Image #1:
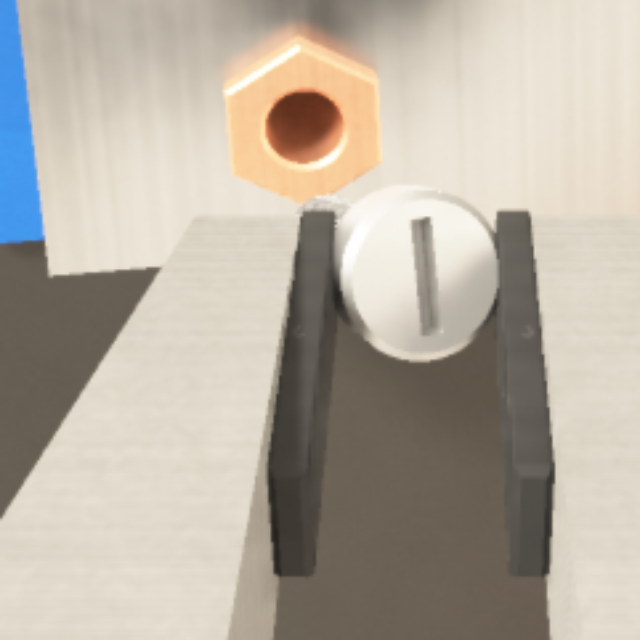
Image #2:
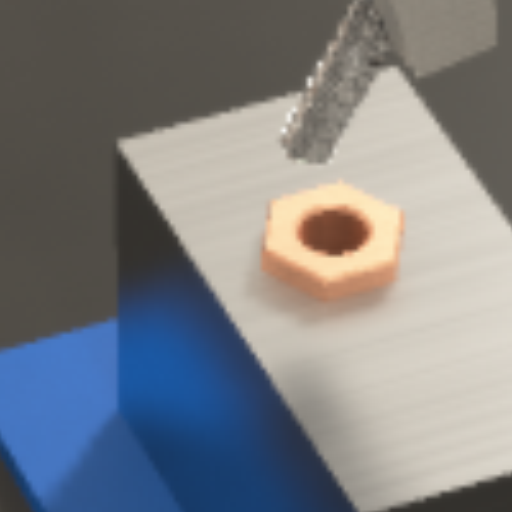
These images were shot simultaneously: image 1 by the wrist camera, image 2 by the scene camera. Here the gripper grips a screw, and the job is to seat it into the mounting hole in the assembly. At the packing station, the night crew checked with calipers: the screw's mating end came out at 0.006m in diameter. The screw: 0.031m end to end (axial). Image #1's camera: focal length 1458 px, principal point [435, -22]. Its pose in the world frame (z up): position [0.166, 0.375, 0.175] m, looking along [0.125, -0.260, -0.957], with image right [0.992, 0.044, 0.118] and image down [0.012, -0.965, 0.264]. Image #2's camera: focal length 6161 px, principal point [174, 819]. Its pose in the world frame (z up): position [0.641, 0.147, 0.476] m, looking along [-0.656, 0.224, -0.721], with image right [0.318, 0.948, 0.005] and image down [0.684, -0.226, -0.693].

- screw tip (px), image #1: [323, 228]
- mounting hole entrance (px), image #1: [304, 129]
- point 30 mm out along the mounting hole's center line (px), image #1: [317, 273]
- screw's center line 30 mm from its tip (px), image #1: [422, 274]
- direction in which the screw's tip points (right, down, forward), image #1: [-0.29, 0.06, 0.95]
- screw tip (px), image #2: [304, 148]
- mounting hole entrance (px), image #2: [333, 229]
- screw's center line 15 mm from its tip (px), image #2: [358, 49]
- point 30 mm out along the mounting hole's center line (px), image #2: [339, 8]
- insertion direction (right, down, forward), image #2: [0.00, 0.69, 0.72]
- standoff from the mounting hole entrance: 13.4 mm
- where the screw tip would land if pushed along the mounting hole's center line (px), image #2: [301, 244]
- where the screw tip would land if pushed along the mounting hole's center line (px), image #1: [317, 168]

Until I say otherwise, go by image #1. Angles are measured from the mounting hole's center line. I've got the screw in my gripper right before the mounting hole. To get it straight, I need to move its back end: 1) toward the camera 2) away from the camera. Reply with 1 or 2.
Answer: 2

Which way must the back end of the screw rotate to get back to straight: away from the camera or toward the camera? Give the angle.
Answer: Away from the camera, 17.7°

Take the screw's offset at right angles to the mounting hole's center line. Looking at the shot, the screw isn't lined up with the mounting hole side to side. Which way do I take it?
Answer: Left

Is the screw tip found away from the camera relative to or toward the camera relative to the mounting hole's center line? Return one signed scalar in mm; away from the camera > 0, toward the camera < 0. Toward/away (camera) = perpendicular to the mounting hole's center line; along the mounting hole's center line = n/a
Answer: 4.1

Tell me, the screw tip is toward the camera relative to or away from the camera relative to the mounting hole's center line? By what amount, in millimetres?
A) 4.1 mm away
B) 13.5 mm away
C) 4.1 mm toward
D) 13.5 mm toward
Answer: A

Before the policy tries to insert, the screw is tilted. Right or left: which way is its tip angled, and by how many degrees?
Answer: Left, 11.9 degrees

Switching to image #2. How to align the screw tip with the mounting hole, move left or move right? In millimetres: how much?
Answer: right, 3.3 mm

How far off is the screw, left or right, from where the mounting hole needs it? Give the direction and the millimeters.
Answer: 3.3 mm left

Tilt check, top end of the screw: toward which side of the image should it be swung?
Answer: Left

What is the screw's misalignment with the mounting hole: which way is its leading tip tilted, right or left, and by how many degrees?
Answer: Left, 21.0 degrees
